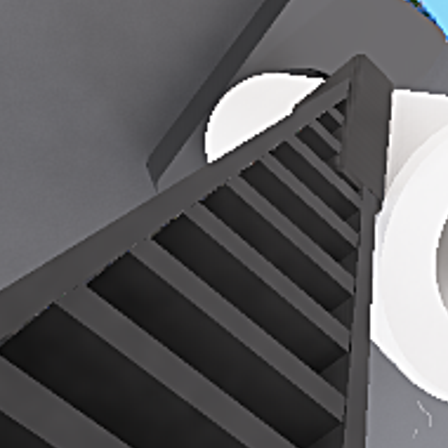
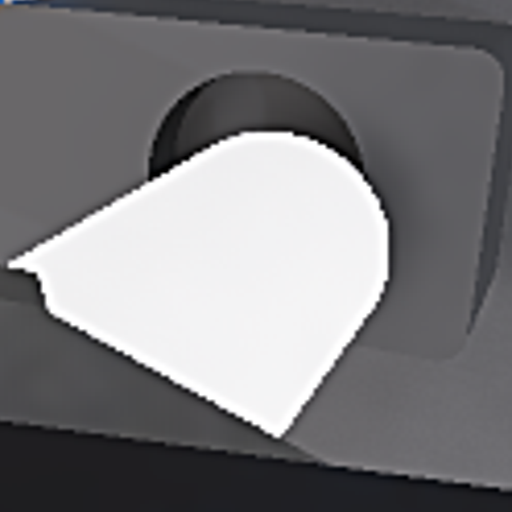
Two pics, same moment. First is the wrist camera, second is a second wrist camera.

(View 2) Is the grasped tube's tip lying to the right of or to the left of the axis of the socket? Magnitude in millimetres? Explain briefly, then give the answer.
Leading end at [271, 244], socket at [252, 180]
Gap along the axis ≈ 9.6 mm
Pushed straight in, it lands at [286, 230]
Its miss has a component of 37.0 px to the right
Scale that way ≈ 6.17 px/mm
Offset = 37.0 / 6.17 = 6.0 mm
So: right, 6.0 mm
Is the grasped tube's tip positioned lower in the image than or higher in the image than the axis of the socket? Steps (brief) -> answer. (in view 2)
Leading end at [271, 244], socket at [252, 180]
Gap along the axis ≈ 9.6 mm
Pushed straight in, it lands at [286, 230]
Its miss has a component of 46.0 px toward the bottom of the picture
Scale that way ≈ 6.0 px/mm
Offset = 46.0 / 6.0 = 7.7 mm
So: lower
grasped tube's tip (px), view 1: [273, 137]
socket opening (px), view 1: [299, 128]
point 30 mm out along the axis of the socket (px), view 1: [328, 141]
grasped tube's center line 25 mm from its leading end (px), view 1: [295, 148]
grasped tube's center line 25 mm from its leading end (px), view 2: [222, 288]
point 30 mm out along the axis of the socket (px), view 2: [195, 221]
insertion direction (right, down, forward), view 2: [0.46, -0.20, 0.86]
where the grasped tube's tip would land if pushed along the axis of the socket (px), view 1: [265, 133]
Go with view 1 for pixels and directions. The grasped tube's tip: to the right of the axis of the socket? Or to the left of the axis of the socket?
left
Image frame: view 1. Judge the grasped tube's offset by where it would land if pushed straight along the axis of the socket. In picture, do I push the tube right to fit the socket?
Yes
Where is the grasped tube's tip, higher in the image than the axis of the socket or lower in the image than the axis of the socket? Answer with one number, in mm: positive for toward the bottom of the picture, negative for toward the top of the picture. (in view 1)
0.9
